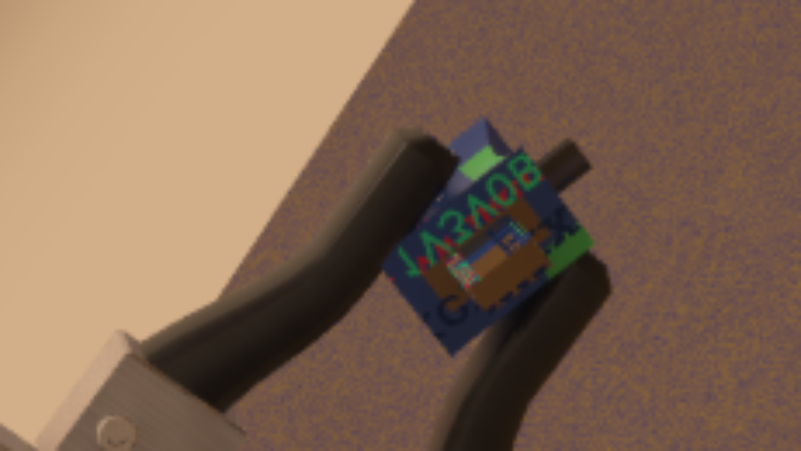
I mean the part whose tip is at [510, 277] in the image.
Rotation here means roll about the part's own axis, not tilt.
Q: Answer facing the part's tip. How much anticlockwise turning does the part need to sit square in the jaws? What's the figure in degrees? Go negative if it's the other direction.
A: 16

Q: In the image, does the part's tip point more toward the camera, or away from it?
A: toward
